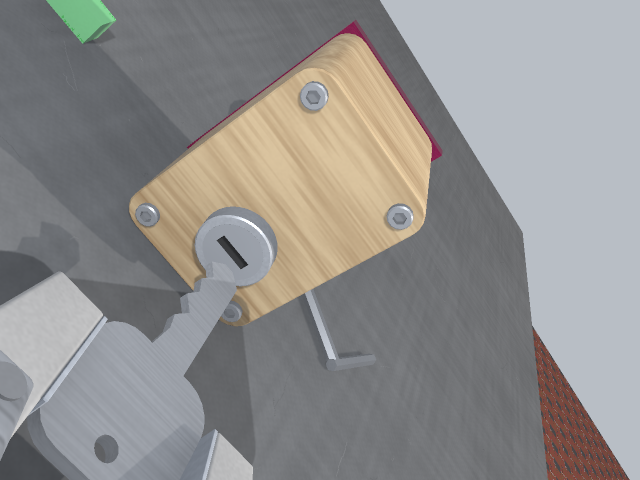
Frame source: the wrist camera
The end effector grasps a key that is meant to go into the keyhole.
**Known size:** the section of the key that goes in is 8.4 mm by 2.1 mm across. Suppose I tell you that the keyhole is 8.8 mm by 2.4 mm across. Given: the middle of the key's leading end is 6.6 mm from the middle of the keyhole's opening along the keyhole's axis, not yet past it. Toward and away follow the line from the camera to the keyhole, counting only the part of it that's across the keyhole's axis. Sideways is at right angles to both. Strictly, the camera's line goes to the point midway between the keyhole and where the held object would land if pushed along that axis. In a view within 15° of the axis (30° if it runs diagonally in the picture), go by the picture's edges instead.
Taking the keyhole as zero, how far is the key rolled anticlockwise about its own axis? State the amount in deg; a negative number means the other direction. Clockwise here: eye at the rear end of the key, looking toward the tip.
1
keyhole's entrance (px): [232, 252]
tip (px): [225, 270]
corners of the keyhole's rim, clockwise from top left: [216, 240], [224, 235], [248, 264], [240, 269]
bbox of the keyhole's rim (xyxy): [216, 235, 248, 269]
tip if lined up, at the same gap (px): [222, 267]
